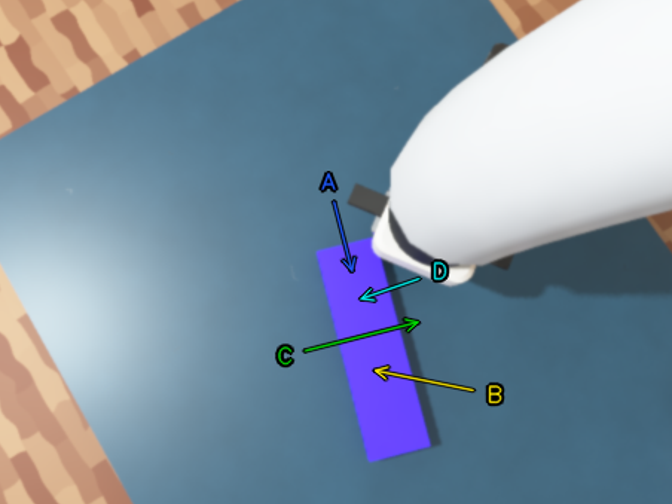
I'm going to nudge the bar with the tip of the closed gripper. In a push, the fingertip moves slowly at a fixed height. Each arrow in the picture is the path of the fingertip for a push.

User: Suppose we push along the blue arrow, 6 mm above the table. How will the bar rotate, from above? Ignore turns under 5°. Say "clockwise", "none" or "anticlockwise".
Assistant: none

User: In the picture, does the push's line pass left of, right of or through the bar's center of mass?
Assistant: Through it

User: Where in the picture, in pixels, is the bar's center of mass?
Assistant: [371, 346]

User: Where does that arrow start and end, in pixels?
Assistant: From [334, 201] to [351, 270]
